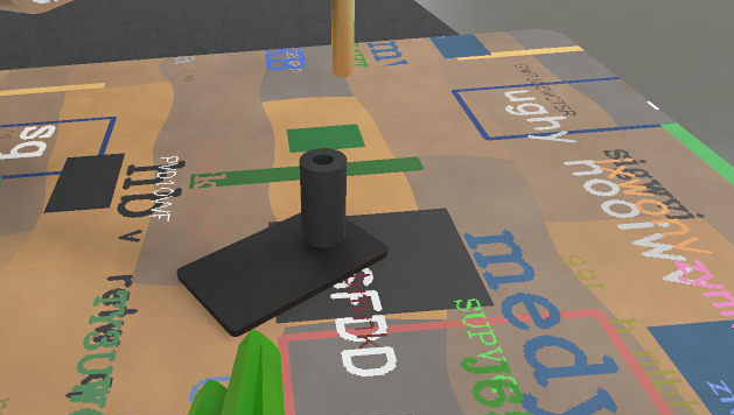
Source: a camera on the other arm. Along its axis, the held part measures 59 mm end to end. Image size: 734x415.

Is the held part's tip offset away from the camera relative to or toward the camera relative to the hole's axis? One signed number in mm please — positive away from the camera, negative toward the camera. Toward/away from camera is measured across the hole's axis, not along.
8
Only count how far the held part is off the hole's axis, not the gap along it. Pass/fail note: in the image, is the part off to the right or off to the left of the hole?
Off to the right
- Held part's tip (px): [343, 74]
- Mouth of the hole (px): [323, 159]
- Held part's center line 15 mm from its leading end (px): [342, 31]
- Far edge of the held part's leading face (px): [342, 71]
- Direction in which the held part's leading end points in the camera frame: [0.08, 0.74, 0.67]
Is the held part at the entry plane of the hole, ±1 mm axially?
No
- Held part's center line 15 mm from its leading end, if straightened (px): [343, 31]
